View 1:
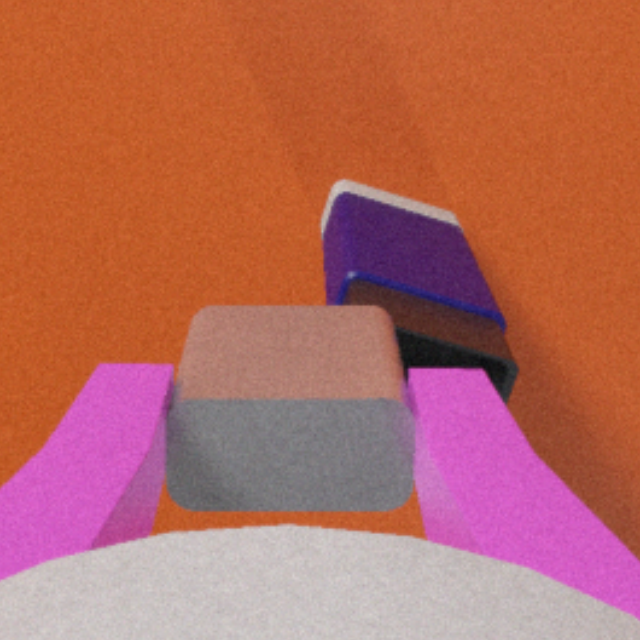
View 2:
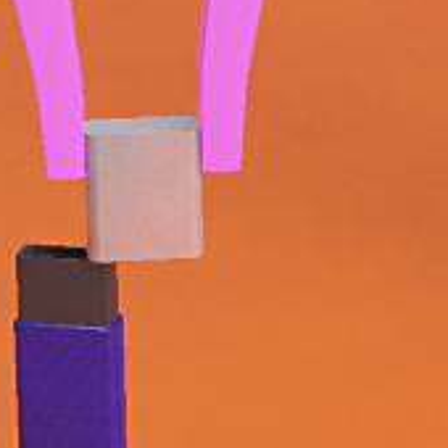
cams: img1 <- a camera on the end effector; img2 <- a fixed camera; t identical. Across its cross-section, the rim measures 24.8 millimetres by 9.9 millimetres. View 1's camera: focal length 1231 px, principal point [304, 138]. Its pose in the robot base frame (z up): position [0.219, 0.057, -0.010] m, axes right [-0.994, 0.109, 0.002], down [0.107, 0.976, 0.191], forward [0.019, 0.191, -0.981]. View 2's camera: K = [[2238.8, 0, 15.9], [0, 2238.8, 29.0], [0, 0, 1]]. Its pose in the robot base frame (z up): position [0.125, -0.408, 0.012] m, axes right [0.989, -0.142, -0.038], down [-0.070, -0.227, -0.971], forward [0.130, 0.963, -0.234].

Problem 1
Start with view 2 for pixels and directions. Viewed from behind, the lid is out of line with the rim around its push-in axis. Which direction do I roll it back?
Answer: Clockwise

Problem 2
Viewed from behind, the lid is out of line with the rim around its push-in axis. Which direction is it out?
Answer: Counterclockwise

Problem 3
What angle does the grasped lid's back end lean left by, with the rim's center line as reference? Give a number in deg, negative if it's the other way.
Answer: 0

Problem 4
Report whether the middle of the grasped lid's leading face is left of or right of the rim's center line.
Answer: Right

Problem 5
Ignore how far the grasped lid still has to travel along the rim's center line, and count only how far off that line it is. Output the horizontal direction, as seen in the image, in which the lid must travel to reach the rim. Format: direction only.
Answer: left

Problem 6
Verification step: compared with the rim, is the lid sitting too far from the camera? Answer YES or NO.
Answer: NO

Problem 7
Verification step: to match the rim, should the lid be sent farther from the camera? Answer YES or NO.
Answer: YES
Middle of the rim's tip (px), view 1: [428, 370]
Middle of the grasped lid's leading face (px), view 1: [292, 351]
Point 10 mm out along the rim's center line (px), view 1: [436, 398]
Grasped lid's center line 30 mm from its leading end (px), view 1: [290, 443]
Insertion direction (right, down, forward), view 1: [0.00, -0.19, 0.98]
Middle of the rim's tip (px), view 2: [66, 252]
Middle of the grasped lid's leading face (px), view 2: [144, 251]
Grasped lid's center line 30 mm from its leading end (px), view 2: [141, 138]
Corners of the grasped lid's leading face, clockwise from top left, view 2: [85, 245], [198, 240], [204, 258], [88, 263]
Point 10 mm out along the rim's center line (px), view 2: [65, 214]
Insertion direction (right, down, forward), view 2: [0.04, 0.97, 0.23]
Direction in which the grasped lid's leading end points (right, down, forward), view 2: [0.04, 0.97, 0.23]
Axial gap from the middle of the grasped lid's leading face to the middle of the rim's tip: 0.1 mm
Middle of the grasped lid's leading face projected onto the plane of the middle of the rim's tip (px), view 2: [144, 252]
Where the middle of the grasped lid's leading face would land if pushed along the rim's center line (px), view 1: [292, 351]
